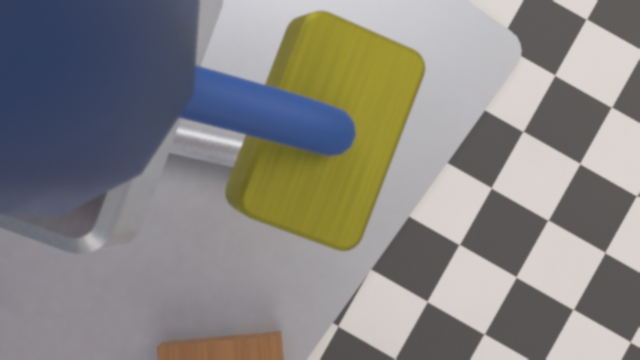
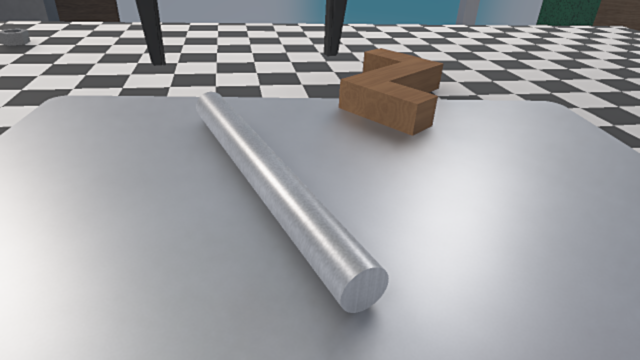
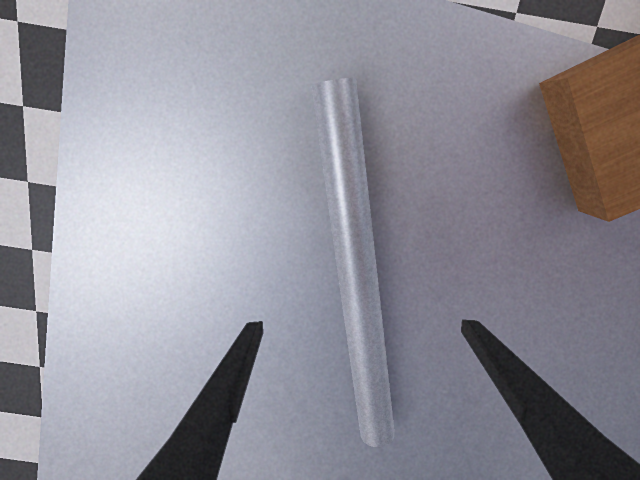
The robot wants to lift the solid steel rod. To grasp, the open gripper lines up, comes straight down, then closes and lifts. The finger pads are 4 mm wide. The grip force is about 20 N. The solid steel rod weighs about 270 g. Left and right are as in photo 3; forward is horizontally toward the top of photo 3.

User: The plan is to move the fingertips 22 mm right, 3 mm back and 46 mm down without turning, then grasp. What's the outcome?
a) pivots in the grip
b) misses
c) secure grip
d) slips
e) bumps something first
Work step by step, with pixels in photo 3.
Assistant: Open fingertips: (331, 280) and (476, 279)
Their height above the table: 8 mm
Way in: clear.
The fingers overlap it by 8 mm from their tips.
Width at the pads: 16 mm
Once gripped, the pads press on it head-on.
Weight: about 270 g
Center of mass: (358, 281), 1 mm horizontally from the middle of where it's gripped
The pads can hold that.
Answer: c

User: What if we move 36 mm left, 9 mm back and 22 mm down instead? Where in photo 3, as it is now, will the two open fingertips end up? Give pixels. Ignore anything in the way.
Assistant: (179, 316) and (343, 315)

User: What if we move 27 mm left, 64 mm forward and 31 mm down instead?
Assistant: (190, 116) and (370, 112)

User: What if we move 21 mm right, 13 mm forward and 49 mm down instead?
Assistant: (328, 241) and (475, 239)
